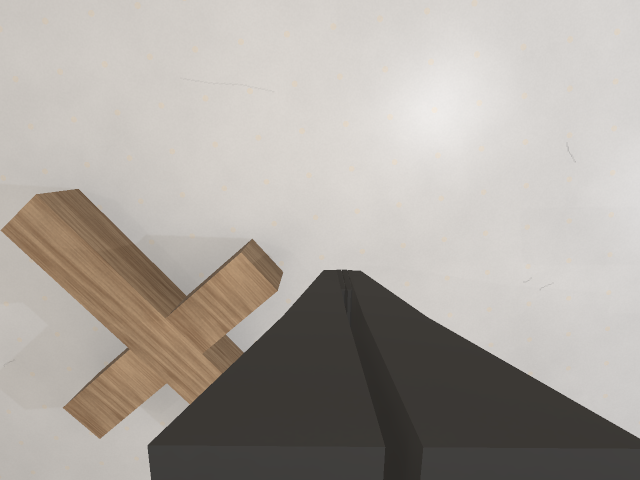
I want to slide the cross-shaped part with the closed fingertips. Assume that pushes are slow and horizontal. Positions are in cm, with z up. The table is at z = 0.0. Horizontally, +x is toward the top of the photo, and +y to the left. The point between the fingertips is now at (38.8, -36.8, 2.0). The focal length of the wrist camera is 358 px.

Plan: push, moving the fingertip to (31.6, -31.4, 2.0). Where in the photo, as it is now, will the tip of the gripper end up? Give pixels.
(217, 440)

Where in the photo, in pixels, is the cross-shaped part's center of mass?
(177, 337)

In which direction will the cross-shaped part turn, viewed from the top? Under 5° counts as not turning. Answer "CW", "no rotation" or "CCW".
CW
